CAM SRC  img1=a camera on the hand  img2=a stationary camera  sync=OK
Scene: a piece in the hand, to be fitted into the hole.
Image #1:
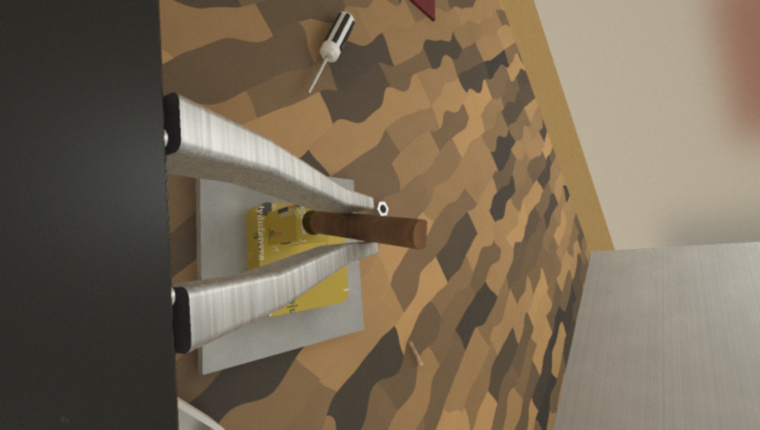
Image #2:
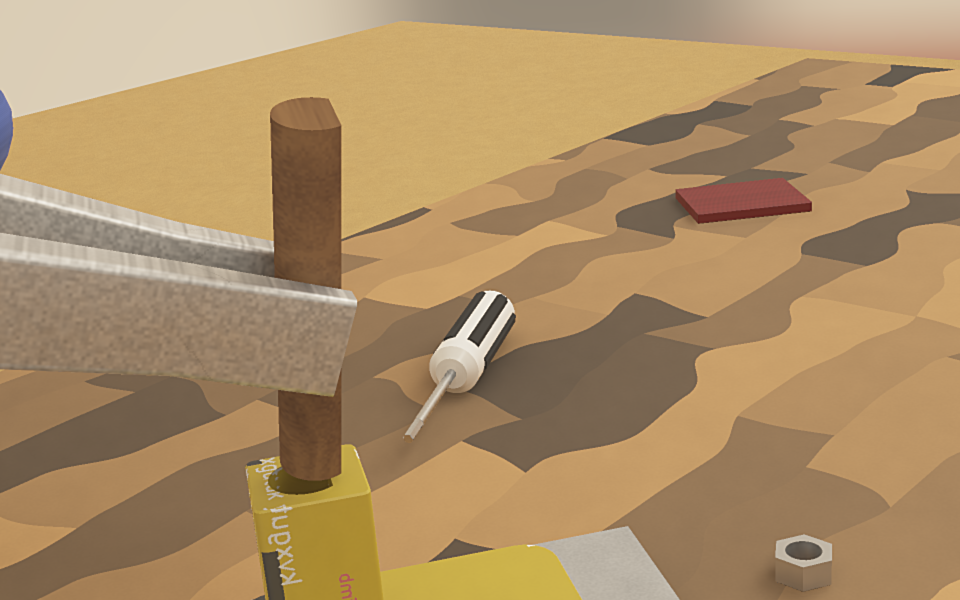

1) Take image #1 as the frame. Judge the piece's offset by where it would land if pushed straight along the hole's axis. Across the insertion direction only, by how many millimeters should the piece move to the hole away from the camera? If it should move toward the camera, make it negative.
-2.2 mm

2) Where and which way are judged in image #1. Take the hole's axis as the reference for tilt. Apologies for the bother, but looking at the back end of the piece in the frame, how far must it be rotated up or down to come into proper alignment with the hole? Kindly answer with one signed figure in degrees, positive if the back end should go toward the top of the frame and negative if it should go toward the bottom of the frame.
+12°

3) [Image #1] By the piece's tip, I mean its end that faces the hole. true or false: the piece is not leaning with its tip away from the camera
true

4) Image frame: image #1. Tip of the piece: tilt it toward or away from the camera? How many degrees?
Away, 2°

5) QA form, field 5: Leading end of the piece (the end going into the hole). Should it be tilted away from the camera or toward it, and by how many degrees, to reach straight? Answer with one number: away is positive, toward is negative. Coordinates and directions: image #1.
2°
